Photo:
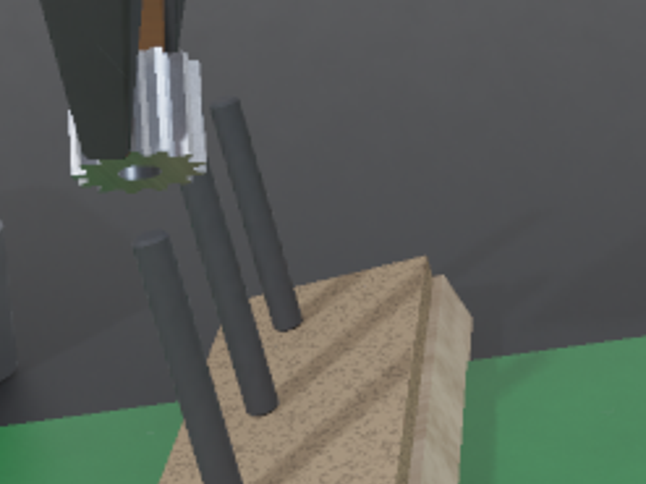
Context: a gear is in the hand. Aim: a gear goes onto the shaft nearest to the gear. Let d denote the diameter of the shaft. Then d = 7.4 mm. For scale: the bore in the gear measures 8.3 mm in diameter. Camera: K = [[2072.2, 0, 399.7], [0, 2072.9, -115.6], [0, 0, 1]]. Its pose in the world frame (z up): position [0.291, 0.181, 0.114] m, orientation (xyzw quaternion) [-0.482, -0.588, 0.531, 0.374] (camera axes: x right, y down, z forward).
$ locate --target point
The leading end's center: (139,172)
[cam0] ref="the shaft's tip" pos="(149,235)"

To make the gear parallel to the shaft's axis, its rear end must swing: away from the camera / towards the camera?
Towards
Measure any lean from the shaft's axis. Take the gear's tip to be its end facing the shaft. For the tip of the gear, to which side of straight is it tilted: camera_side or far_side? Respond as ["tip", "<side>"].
["tip", "camera_side"]
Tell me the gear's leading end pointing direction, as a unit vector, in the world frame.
[0.53, 0.19, -0.83]
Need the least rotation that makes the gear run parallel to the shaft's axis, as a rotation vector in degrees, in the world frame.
[-2, 34, 6]
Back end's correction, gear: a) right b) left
b
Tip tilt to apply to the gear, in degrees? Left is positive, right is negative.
-13°
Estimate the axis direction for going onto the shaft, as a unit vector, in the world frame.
[-0.04, 0.19, -0.98]
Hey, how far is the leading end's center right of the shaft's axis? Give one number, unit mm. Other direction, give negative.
+1.7
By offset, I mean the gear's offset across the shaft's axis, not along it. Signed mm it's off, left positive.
-1.7 mm
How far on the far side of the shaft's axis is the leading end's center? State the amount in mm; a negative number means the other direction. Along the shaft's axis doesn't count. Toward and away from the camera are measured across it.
+1.8
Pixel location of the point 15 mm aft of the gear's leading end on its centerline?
(135,97)
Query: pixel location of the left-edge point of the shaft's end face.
(134,240)
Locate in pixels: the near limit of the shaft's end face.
(150,239)
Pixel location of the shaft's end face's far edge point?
(147,231)
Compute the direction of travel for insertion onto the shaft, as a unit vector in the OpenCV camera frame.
[0.26, 0.96, 0.14]
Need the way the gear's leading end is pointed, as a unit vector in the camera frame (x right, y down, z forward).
[0.11, 0.90, -0.42]
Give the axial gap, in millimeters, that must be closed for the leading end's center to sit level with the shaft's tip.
11.6 mm
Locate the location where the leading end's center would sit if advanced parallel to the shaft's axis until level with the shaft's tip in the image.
(157,230)
